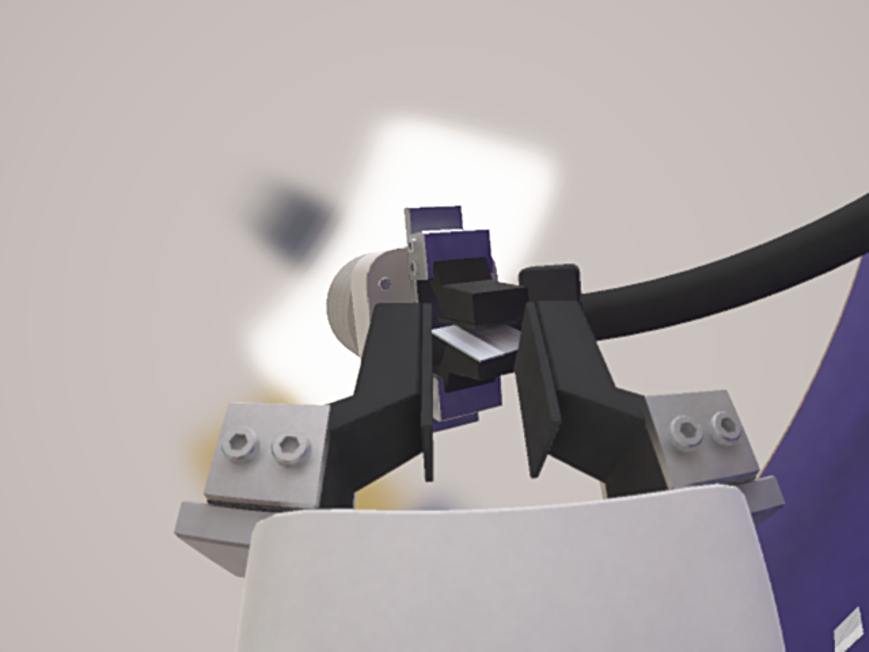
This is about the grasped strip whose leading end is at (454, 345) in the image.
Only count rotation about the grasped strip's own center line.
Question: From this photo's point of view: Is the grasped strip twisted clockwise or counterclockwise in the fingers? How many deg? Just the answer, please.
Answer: 18.2 deg clockwise
